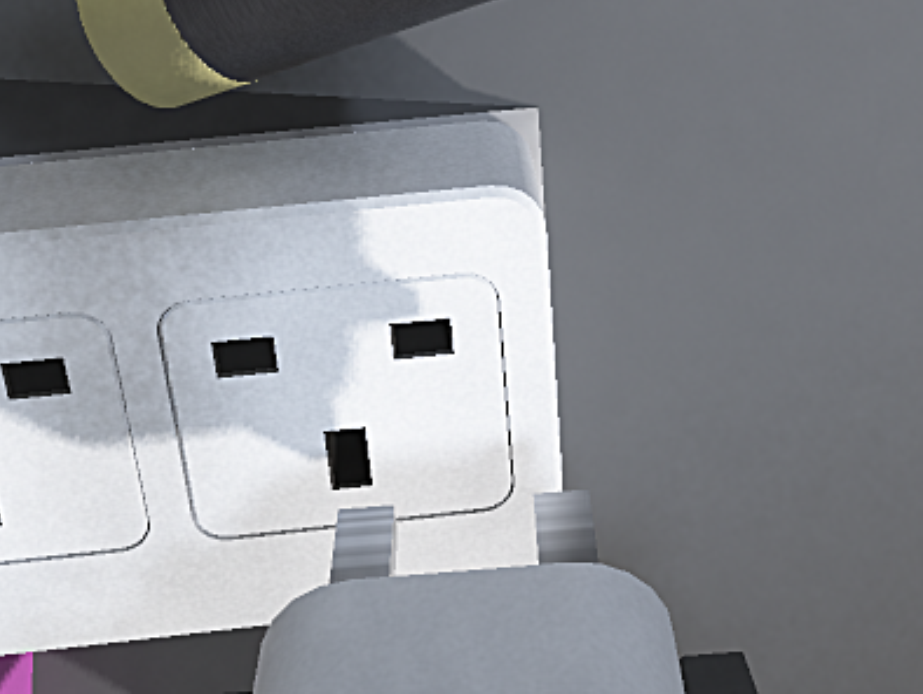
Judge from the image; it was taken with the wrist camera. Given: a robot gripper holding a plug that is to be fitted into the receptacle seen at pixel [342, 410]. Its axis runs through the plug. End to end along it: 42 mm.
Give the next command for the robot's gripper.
Tilt the plug's rear end 3 degrees right, pivoting on its leading end. Shift the plug 15.5 mm left and 8.1 mm to the near side. Then guide it straight in.

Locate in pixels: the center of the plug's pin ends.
x=471, y=576

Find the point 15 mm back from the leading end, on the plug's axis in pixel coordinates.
x=472, y=684

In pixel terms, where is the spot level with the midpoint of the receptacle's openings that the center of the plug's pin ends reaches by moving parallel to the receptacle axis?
x=463, y=458

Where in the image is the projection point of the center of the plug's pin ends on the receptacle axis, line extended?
x=335, y=525

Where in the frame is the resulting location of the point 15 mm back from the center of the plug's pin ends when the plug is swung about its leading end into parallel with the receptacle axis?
x=478, y=684

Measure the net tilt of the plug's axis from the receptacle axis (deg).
3 degrees
